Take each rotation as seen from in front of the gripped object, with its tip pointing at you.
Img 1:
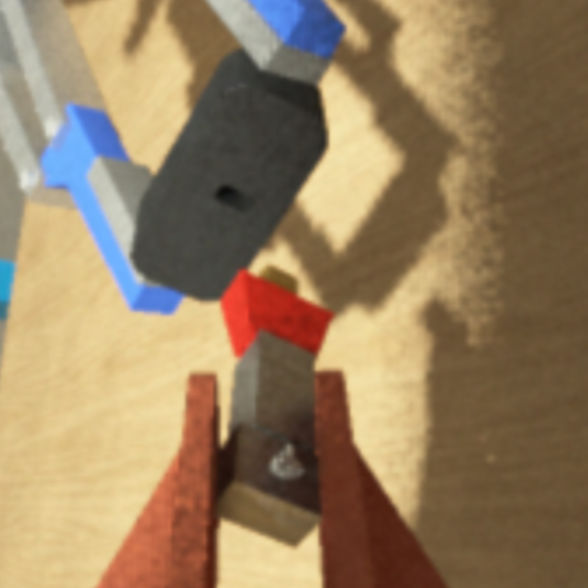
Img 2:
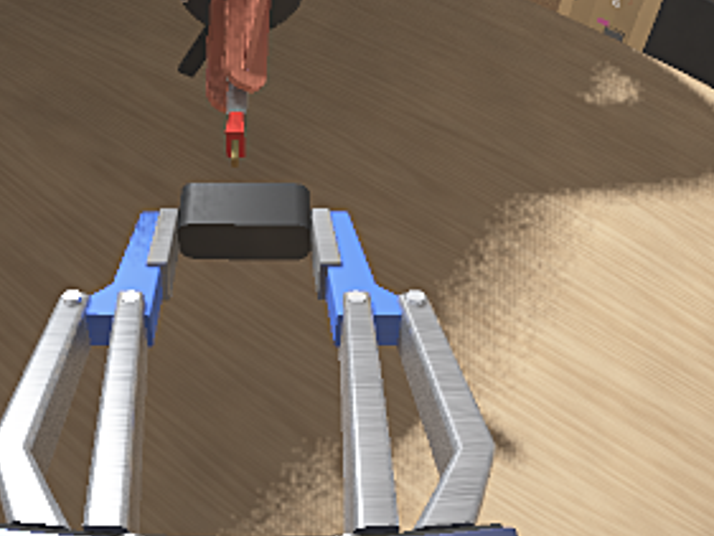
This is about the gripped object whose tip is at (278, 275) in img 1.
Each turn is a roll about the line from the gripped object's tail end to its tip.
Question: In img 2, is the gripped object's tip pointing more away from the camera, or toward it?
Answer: toward
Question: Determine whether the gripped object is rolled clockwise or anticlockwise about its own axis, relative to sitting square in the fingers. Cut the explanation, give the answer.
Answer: anticlockwise
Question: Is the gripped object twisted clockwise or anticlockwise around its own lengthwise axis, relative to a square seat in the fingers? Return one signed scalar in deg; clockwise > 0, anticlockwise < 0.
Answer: -31
